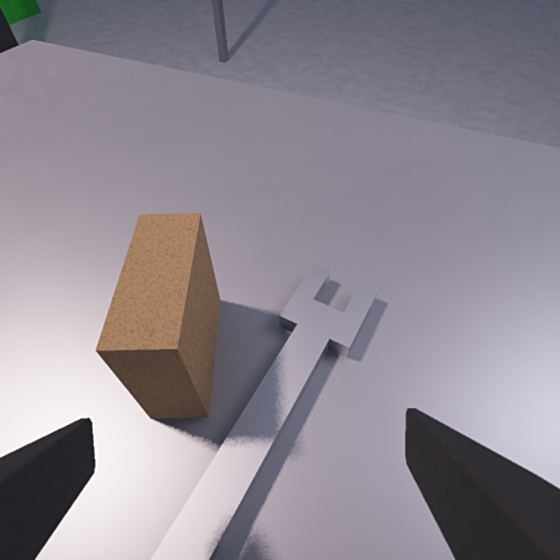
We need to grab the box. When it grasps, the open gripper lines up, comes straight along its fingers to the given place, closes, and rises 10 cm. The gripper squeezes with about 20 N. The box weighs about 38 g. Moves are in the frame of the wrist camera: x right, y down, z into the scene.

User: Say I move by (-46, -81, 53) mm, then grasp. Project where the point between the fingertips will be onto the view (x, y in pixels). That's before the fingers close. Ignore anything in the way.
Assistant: (157, 208)

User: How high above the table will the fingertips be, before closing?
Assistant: 80 mm

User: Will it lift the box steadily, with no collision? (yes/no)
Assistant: no
